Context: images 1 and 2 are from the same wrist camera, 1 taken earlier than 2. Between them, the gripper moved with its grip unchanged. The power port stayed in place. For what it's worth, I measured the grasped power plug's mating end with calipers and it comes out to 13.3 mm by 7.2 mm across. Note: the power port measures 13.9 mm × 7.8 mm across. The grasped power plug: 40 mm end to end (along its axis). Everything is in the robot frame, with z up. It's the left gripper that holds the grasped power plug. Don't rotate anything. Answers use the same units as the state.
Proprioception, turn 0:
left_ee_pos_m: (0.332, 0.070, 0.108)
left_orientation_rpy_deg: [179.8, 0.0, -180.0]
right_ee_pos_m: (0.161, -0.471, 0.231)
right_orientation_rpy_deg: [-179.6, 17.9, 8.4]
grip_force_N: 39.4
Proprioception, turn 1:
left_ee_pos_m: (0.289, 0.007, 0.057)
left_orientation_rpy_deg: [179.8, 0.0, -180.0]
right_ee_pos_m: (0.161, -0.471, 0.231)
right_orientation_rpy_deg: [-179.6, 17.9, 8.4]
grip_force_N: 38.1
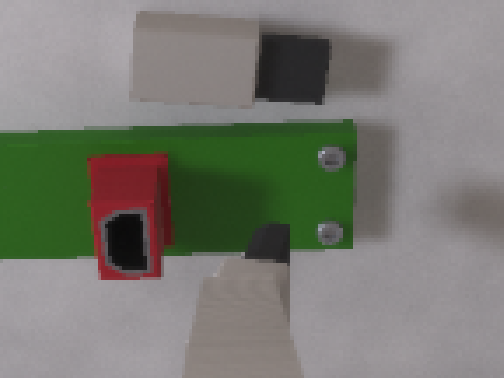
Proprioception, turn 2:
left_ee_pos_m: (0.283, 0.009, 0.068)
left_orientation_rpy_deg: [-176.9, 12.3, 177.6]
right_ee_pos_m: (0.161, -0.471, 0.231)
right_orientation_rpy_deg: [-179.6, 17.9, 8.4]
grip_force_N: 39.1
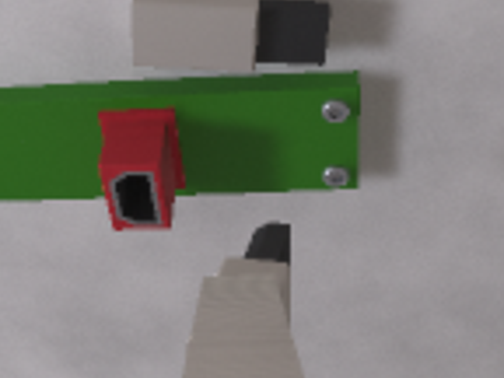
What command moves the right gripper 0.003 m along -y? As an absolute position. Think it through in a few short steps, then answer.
Now at (0.161, -0.471, 0.231)
Move by (0.000, -0.003, 0.000)
x: 0.161 + 0.000 = 0.161
y: -0.471 - 0.003 = -0.474
z: 0.231 + 0.000 = 0.231
Final answer: (0.161, -0.474, 0.231)
